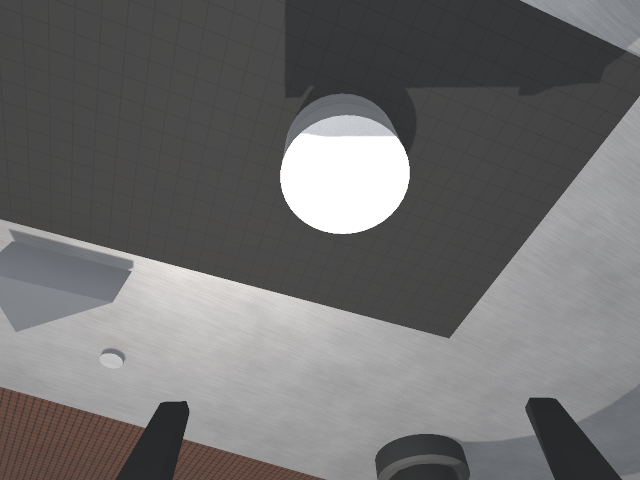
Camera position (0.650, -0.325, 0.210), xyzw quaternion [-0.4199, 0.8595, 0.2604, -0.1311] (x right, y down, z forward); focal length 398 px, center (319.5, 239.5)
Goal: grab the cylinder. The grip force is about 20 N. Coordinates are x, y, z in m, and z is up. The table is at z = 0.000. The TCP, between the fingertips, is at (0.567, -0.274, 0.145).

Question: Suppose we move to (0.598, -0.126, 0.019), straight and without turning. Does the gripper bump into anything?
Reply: Yes
